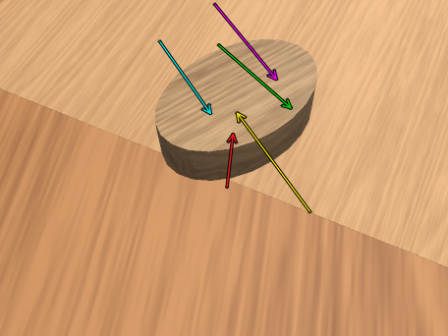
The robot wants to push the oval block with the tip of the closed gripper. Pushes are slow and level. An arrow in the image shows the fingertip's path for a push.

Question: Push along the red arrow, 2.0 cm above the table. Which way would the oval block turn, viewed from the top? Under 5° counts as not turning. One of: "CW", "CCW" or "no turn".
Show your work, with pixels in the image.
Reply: The push goes from (226, 187) to (233, 134).
In the image, it goes mostly up.
The center of mass is at (238, 108). Projected to the push's height, it's at (238, 102).
The push's line passes through the center of mass.
Pushing up, through the center of mass, slides it with almost no turn.
Answer: no turn
